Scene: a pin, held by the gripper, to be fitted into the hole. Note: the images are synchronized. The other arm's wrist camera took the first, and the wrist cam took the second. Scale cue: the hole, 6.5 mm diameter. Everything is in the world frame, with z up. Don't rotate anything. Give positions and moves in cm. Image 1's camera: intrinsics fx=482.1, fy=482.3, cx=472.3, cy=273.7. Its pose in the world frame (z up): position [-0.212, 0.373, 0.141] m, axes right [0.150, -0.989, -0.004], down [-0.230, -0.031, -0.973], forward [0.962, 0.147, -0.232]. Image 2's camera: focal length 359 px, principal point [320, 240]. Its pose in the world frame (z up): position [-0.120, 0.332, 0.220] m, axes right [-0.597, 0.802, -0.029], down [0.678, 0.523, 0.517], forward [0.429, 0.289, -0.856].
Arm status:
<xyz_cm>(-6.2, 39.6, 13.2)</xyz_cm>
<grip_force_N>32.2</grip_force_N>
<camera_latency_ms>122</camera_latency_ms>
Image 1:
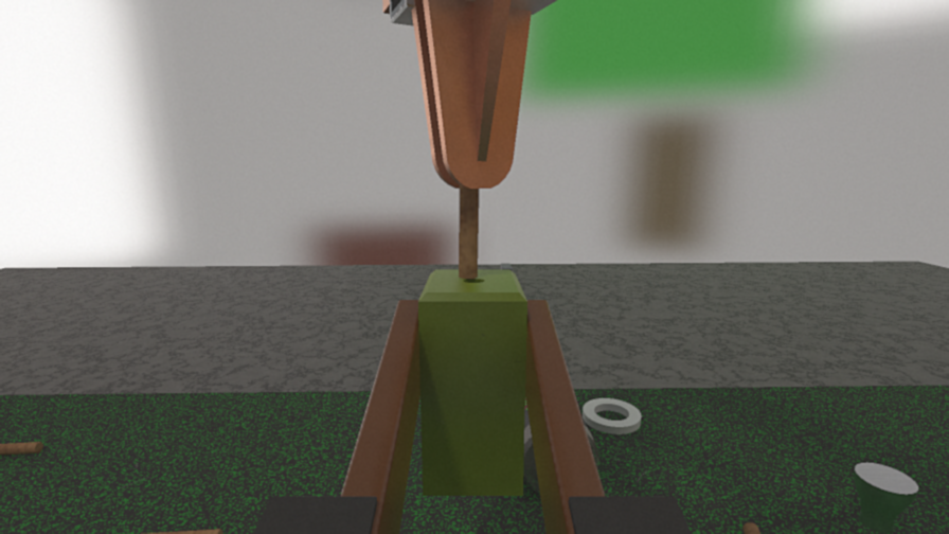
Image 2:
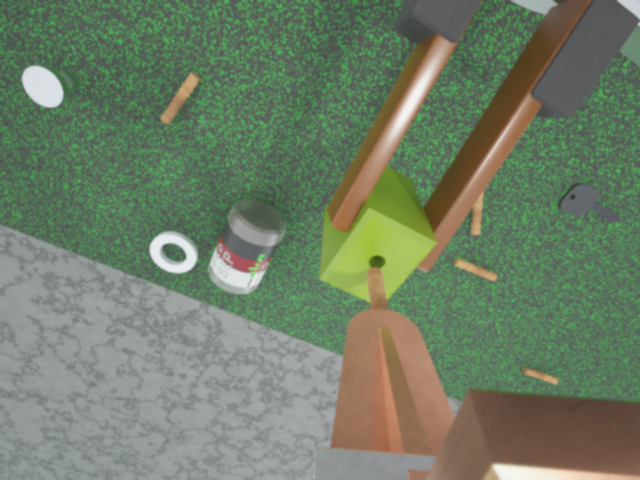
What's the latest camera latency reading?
122 ms
